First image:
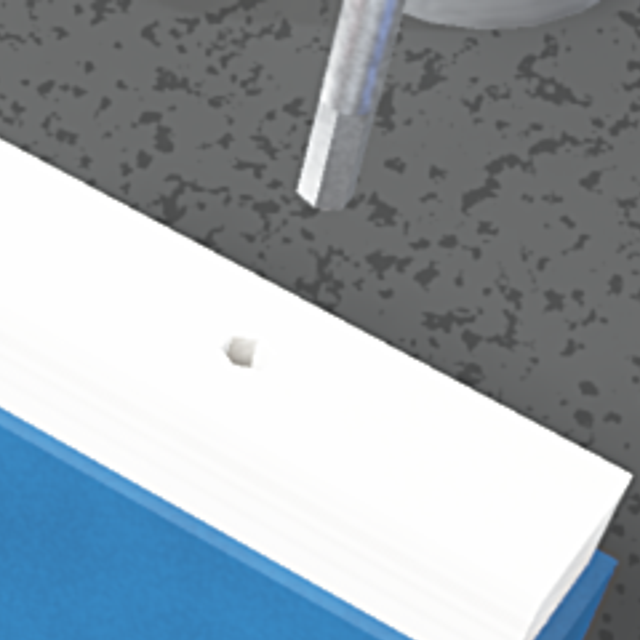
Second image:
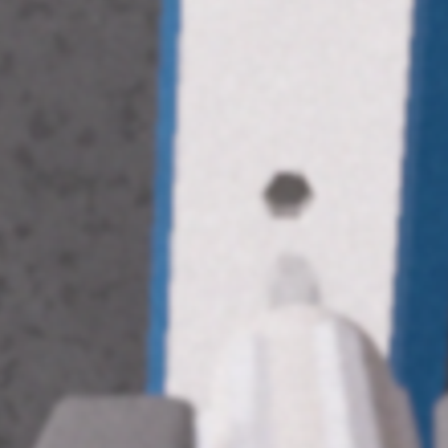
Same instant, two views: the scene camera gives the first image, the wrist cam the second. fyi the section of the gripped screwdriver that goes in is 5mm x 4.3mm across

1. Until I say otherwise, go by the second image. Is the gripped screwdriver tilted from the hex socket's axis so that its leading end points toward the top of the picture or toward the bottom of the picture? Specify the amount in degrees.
Down, 3°
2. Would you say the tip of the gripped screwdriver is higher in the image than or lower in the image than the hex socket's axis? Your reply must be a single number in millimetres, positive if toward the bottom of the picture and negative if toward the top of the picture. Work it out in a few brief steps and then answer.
Leading end at (291, 278), hex socket at (289, 196)
Gap along the axis ≈ 19.4 mm
Pushed straight in, it lands at (289, 224)
Its miss has a component of 27.4 px toward the bottom of the picture
Scale that way ≈ 10.44 px/mm
Offset = 27.4 / 10.44 = 2.6 mm
Answer: 2.6
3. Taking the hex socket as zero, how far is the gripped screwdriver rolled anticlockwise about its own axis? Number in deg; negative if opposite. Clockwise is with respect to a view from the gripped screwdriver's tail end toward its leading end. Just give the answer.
4
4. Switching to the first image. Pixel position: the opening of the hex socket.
(247, 350)
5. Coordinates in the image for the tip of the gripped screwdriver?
(324, 196)
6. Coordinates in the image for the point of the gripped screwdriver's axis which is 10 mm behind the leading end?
(349, 98)
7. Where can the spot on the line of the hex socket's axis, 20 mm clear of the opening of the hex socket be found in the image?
(299, 178)
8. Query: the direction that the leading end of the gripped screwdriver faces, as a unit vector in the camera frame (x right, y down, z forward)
[-0.11, 0.64, 0.76]
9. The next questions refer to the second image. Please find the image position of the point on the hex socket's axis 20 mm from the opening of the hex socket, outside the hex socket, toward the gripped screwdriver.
(291, 250)
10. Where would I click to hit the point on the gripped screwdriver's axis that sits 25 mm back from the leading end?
(297, 345)
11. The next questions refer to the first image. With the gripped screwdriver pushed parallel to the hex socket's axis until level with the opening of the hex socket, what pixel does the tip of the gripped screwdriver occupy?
(272, 362)
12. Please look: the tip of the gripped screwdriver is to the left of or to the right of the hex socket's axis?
Right
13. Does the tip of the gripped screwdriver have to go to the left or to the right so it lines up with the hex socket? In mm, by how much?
Left, 2.5 mm
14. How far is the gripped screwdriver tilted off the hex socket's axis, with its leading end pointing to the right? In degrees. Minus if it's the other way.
3
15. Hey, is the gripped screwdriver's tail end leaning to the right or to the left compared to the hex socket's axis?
Left
